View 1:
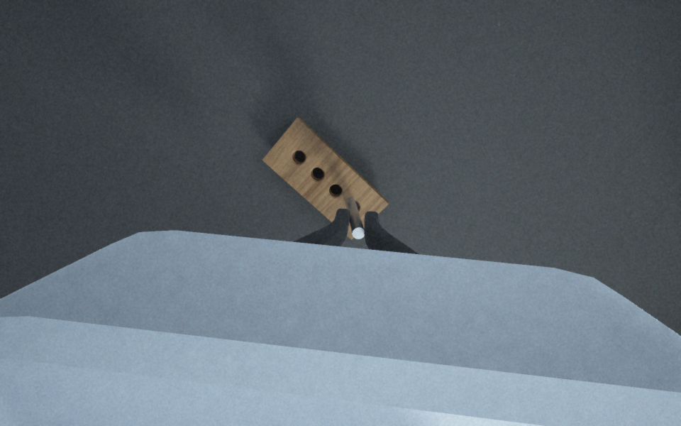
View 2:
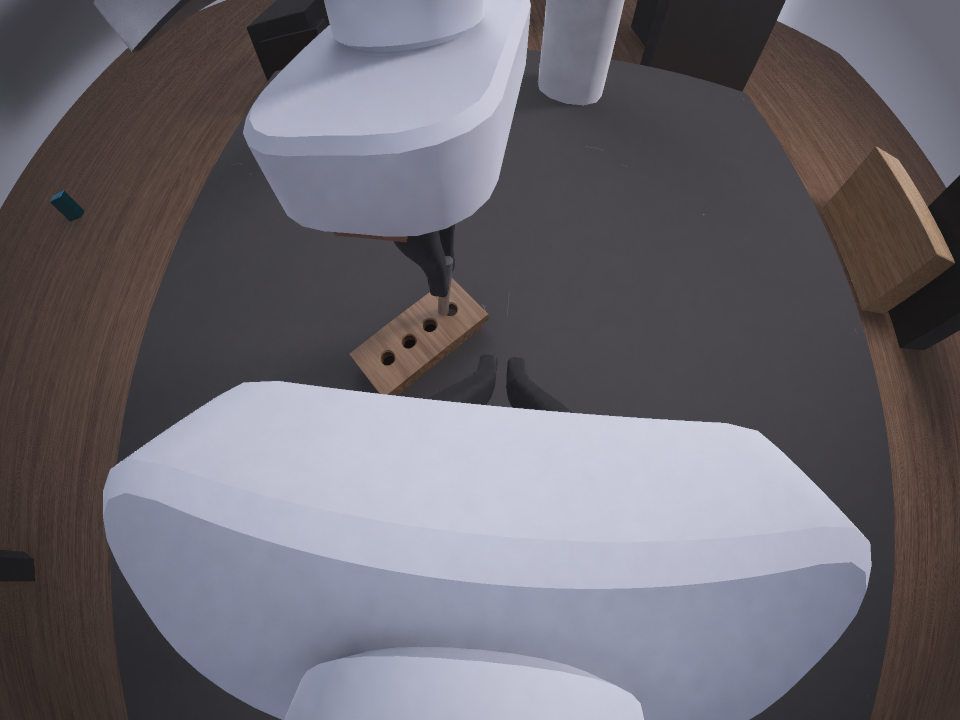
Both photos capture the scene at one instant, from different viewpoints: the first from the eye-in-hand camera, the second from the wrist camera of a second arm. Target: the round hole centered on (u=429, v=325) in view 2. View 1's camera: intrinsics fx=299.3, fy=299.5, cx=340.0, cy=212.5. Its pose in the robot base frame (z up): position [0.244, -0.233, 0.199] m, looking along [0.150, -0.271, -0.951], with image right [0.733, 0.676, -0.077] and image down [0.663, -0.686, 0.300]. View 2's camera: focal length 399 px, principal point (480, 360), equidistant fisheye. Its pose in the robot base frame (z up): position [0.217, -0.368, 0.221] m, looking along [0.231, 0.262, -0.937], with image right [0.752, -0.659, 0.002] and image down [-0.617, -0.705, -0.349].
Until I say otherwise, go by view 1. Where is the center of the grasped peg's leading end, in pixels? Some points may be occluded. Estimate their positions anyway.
(350, 201)
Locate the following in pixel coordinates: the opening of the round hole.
(335, 191)
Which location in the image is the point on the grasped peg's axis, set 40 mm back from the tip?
(357, 230)
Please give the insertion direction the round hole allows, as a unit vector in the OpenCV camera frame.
[0.08, -0.30, 0.95]
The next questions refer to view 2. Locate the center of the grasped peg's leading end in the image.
(443, 311)
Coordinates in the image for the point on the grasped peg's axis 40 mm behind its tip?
(446, 264)
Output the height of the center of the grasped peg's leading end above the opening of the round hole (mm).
1 mm
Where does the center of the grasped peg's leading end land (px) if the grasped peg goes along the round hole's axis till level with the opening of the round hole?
(443, 311)
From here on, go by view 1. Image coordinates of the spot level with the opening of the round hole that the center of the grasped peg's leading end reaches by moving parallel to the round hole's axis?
(350, 201)
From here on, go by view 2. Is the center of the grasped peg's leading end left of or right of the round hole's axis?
Right
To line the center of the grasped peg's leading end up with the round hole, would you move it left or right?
Left
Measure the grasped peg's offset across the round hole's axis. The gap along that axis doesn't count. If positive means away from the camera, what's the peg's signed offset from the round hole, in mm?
+6 mm
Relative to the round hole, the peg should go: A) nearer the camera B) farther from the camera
A
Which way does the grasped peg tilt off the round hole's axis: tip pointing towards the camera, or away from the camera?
Towards
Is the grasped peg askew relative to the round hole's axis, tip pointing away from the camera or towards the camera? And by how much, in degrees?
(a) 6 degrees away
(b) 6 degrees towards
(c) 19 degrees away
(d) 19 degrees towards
b
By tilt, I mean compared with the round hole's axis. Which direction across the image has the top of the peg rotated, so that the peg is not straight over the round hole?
Right
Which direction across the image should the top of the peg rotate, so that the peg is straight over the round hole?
Left
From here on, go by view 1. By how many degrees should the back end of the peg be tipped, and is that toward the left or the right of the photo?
8°, toward the left.
